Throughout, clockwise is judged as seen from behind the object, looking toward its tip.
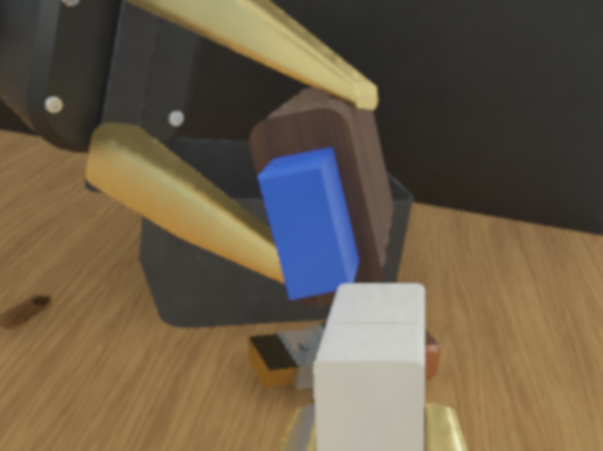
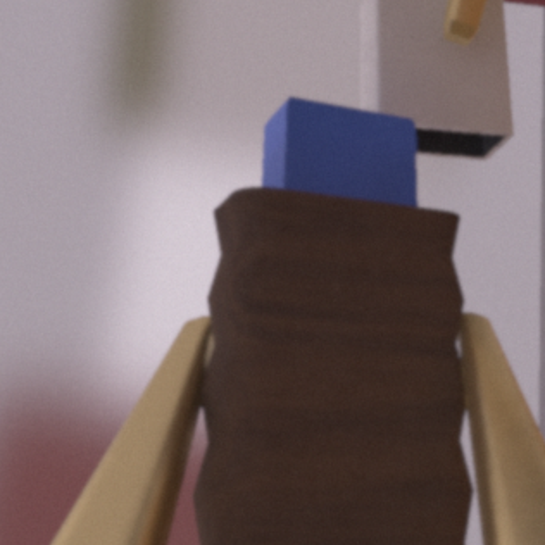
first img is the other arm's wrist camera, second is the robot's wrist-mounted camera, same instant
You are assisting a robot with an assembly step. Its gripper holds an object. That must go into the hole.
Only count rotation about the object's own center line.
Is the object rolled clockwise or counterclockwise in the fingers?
Clockwise

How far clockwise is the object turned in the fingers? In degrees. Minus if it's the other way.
26
